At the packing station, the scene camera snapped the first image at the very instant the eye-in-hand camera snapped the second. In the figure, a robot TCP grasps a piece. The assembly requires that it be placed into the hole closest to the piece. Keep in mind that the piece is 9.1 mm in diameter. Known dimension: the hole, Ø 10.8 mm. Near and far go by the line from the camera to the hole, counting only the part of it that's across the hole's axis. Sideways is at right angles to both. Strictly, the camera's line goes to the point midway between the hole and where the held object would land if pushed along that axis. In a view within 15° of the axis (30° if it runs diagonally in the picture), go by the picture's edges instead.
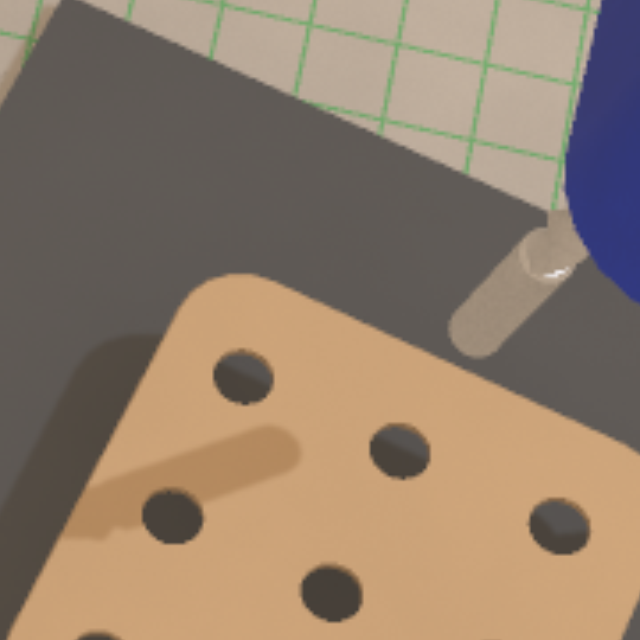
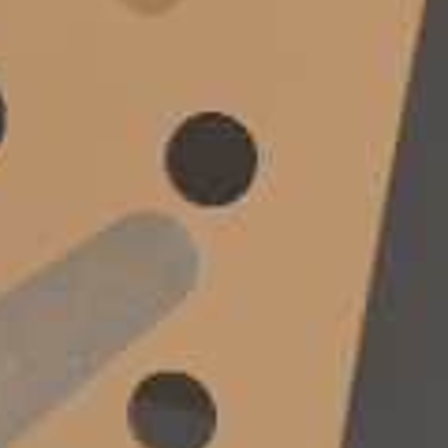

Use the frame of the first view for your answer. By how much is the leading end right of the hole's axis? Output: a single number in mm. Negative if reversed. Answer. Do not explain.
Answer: +4.0
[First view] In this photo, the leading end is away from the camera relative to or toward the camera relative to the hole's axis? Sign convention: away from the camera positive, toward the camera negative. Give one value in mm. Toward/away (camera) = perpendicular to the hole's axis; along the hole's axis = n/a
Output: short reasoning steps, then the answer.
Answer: The first view: leading end at (474, 332), hole at (400, 450)
The second view: leading end at (153, 258), hole at (210, 160)
Let g be the gap along the axis, d the offset away from the first view's camera, and s the offset to the right in the first view
s ≈ 4.0 mm
In the first view it looks 22.8 mm out along the axis: 0.44 g + 0.9 d - 0.01 s = 22.8
In the second view it looks 7.7 mm out along the axis: 0.25 g - 0.85 d + 0.46 s = 7.7
Solving: g = 41.2 mm, d = 5.2 mm
=> +5.2
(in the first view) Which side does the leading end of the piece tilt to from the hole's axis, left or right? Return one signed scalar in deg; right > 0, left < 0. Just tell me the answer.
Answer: -8
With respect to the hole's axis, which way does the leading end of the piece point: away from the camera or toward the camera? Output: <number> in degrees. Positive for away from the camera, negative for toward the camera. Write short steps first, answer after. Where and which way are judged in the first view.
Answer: Leading end at (474, 332)
50 mm back along its center line: (561, 240)
If it were straight, that would be at (532, 193)
The difference has a component of 30.4 px toward the camera
At about 5.61 px/mm, that's 30.4 / 5.61 = 5.4 mm
Its back end leans asin(5.4 / 50) = 6° that way, so its leading end points away from the camera
=> +6
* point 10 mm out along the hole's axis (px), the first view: (409, 427)
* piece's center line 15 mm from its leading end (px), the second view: (81, 311)
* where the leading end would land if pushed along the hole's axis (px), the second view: (252, 201)
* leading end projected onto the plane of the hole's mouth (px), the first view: (431, 434)
